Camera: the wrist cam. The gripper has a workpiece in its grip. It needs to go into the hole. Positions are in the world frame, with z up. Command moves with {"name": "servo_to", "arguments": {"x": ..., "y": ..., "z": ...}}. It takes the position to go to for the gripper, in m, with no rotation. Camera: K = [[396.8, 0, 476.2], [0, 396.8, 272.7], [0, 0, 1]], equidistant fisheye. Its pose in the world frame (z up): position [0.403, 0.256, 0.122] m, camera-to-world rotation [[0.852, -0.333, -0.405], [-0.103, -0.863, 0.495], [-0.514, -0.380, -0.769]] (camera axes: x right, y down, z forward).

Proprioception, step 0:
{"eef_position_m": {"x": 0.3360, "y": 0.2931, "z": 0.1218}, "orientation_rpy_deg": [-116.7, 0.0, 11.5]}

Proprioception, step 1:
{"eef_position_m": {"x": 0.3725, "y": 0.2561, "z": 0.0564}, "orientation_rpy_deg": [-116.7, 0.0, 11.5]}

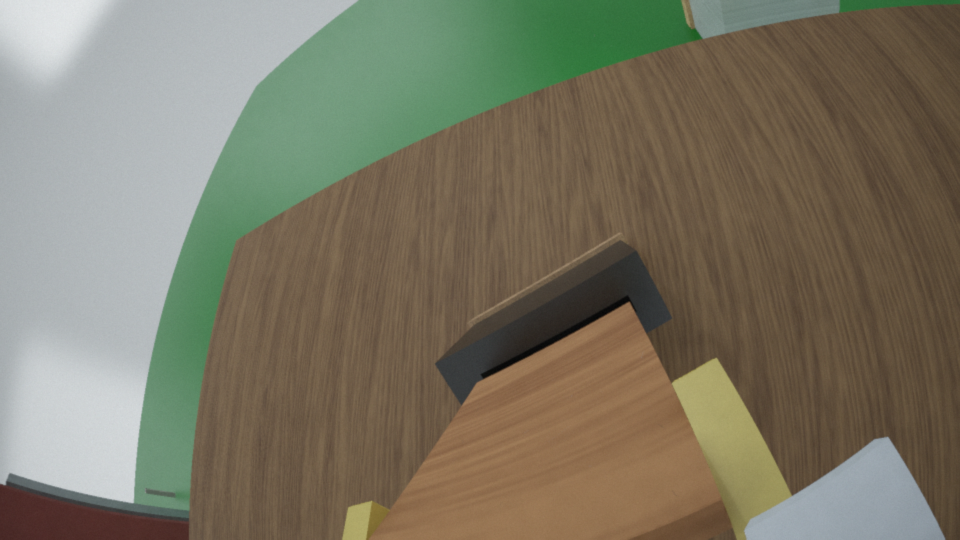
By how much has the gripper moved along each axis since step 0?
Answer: {"x": 0.0365, "y": -0.0370, "z": -0.0654}
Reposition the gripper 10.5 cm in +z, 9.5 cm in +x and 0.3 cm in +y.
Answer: {"name": "servo_to", "arguments": {"x": 0.4675, "y": 0.2591, "z": 0.1614}}
